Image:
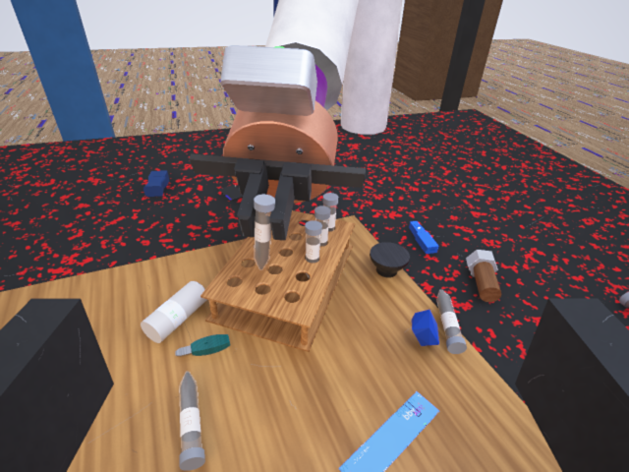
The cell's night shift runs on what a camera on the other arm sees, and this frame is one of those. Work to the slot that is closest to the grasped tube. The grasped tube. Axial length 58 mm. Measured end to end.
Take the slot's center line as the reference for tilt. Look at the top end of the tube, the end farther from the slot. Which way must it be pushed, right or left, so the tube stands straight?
Left

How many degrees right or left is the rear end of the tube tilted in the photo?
5° right.

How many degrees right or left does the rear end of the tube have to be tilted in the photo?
5° left.
